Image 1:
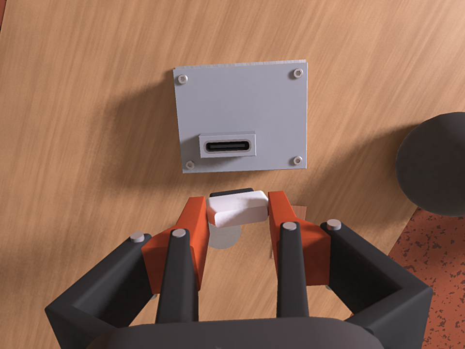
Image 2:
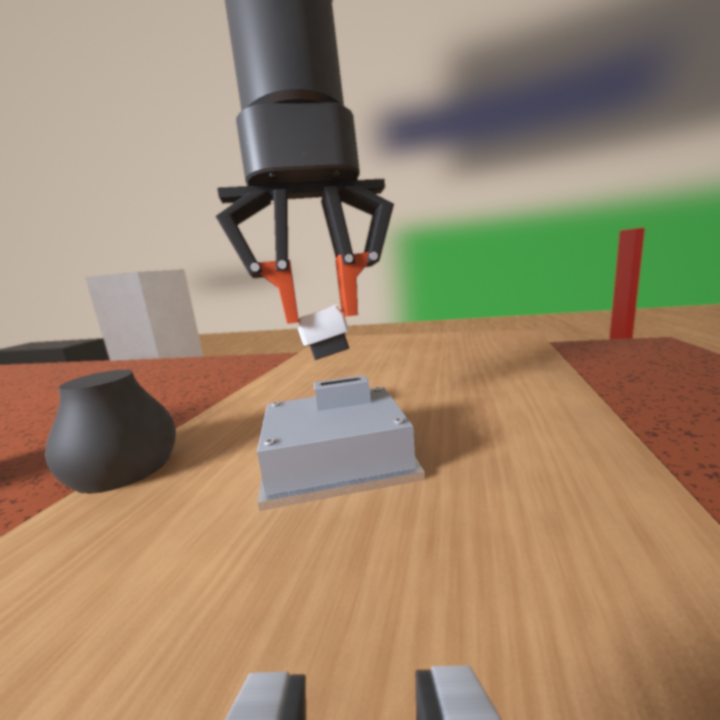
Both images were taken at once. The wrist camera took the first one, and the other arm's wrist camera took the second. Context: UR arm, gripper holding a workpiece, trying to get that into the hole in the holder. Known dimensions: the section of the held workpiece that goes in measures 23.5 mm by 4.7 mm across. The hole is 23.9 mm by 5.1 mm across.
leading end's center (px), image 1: (231, 194)
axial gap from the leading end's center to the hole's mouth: 0.0110 m
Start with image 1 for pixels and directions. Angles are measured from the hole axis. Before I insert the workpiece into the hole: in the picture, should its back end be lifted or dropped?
Lifted
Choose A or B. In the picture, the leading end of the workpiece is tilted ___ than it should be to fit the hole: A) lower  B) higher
B
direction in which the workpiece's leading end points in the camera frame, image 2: [0.29, 0.93, 0.24]
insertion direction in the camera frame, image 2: [0.09, 0.96, 0.26]
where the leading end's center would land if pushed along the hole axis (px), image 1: (232, 187)
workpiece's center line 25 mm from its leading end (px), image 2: (319, 316)
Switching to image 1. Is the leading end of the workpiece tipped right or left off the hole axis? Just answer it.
left
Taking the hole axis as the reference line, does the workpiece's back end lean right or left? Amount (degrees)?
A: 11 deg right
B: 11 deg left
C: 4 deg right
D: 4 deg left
A
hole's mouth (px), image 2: (340, 381)
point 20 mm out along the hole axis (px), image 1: (225, 153)
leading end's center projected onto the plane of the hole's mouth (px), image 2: (334, 370)
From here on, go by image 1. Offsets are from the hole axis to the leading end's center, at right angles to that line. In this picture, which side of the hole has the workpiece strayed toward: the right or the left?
It has strayed toward the right.
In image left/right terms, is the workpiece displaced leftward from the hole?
No
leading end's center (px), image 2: (332, 354)
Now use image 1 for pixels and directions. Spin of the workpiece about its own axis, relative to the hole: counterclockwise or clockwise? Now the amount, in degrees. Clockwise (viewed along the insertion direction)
counterclockwise, 2 deg
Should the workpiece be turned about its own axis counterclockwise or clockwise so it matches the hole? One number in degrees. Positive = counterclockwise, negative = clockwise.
-2
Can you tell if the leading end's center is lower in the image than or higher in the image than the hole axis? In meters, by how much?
lower, 0.0237 m
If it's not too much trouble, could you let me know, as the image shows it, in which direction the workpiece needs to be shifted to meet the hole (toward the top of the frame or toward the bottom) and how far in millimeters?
Toward the top of the frame, 23.7 mm
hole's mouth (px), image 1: (227, 146)
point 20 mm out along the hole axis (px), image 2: (337, 348)
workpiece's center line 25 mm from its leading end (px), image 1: (240, 213)
